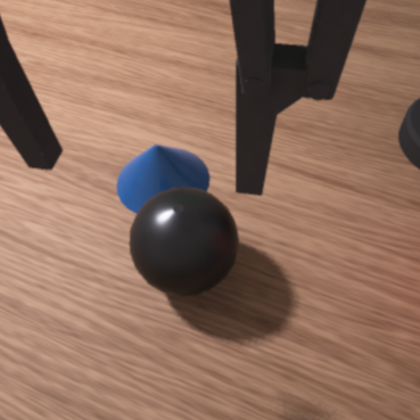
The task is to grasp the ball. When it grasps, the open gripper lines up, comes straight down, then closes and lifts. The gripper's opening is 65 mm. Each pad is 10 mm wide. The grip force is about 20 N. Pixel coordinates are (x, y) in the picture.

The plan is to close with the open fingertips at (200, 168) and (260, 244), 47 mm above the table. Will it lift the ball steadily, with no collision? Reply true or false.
false
